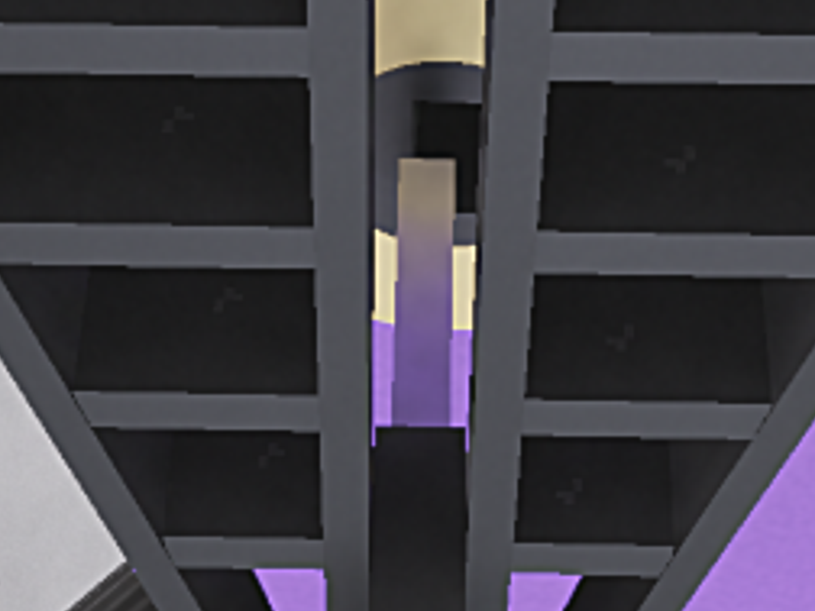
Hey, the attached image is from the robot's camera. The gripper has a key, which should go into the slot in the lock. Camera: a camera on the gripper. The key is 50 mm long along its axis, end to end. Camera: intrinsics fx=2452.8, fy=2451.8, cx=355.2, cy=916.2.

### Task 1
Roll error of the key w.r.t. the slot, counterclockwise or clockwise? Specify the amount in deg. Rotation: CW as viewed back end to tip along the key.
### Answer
0°
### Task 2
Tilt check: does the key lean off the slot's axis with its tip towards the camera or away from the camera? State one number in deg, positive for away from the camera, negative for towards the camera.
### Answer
5
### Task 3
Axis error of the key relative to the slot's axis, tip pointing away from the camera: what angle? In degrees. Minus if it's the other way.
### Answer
5
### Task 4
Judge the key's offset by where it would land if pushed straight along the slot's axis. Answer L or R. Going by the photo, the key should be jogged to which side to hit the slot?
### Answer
R
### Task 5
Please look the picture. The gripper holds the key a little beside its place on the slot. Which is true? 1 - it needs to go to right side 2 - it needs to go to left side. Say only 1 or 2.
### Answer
1
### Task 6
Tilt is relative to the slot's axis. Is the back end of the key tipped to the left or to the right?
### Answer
right
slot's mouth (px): (445, 158)
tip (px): (426, 175)
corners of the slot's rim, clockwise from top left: (412, 99), (482, 102), (477, 213), (411, 210)
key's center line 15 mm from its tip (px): (421, 380)
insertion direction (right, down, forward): [0.07, -0.87, 0.48]
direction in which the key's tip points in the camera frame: [0.03, -0.83, 0.55]
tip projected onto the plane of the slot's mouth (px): (427, 157)
